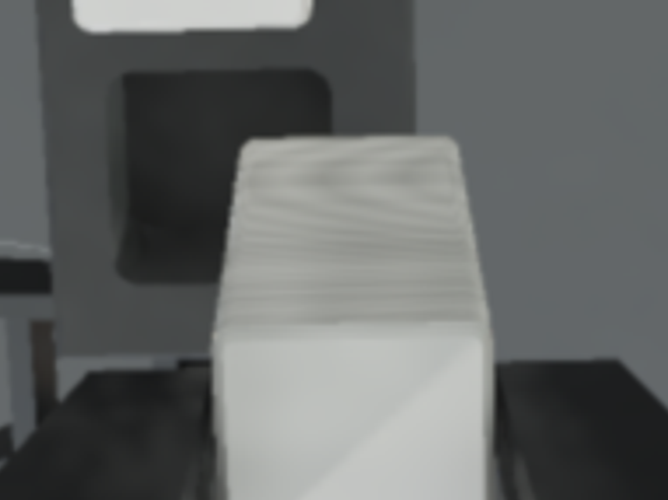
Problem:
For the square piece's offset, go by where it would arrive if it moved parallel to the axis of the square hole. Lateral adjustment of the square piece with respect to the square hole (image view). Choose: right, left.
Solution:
Left
